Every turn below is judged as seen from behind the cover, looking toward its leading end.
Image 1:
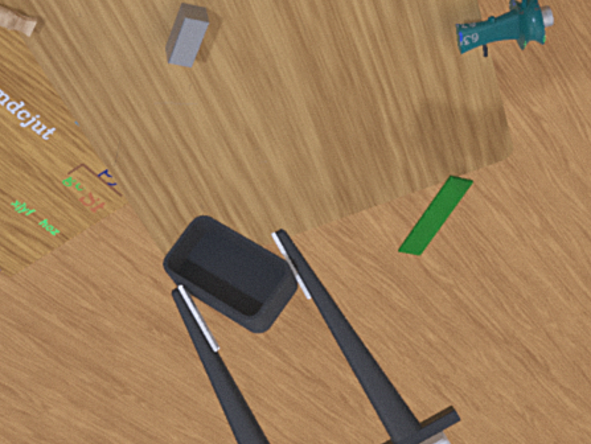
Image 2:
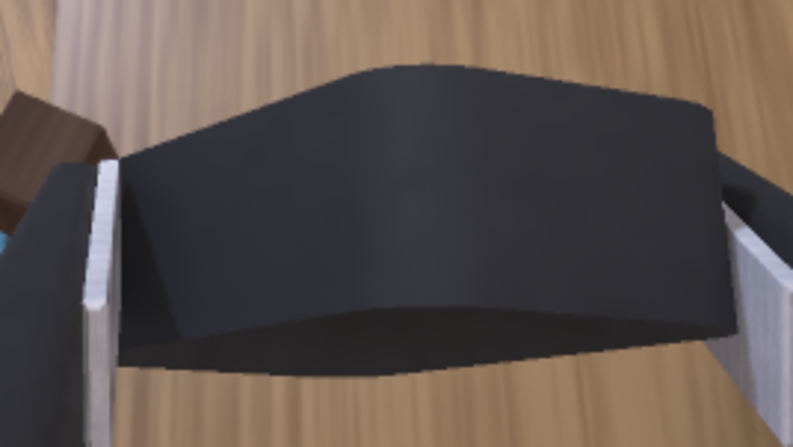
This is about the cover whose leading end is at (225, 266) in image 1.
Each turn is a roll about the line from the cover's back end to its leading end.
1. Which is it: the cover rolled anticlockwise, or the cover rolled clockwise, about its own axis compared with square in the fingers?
Clockwise

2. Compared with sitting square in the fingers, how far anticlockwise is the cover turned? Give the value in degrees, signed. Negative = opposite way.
-28.7
